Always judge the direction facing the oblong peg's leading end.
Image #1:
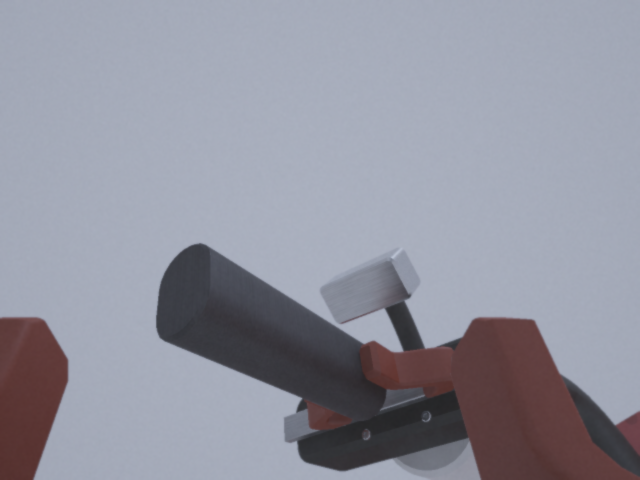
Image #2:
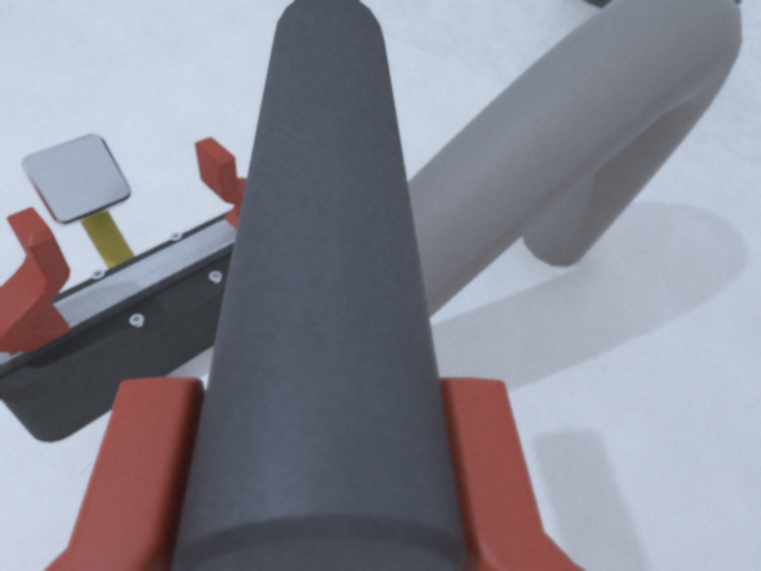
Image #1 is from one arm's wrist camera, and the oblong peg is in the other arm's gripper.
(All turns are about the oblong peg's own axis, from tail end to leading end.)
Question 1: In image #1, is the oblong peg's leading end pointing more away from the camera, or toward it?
toward
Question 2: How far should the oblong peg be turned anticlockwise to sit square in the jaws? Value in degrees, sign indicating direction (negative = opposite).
-5.9
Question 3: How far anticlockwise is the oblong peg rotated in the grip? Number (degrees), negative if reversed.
+5.9
